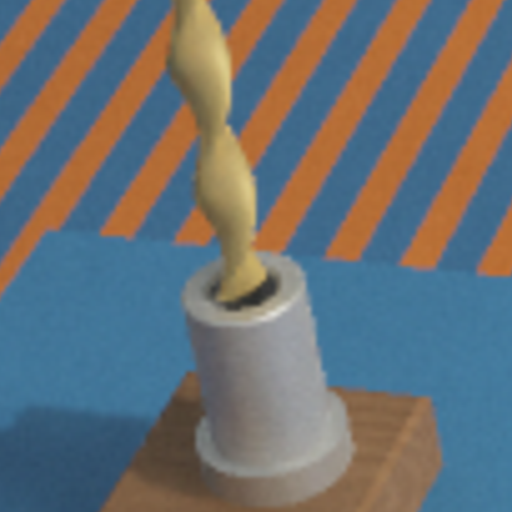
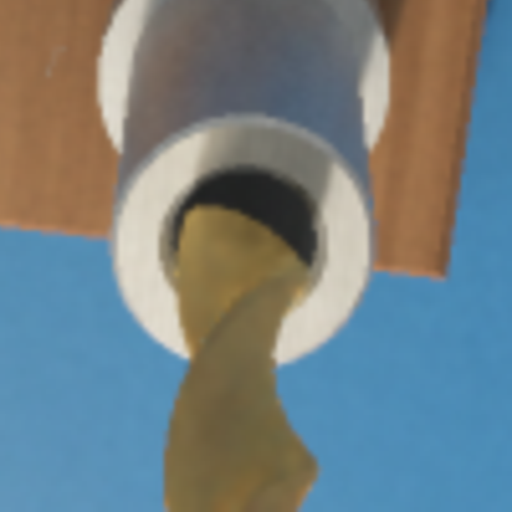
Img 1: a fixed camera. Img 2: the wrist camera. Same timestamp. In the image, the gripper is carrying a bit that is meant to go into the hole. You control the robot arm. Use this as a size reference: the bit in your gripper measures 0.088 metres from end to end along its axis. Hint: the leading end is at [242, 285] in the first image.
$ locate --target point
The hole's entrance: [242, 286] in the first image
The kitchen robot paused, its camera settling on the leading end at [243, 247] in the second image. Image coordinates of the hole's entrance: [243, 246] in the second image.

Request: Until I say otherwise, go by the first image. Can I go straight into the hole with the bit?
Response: Yes. It's lined up and straight, so slide it straight in.
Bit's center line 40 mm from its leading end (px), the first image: [190, 20]
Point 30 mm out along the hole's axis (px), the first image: [202, 89]
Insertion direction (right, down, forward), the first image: [0.04, 0.83, 0.56]
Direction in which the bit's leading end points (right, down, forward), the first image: [0.03, 0.83, 0.56]
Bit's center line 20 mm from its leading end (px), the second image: [241, 444]
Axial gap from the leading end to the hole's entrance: 0.2 mm
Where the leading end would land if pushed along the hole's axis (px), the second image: [243, 246]
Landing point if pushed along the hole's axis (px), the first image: [242, 286]
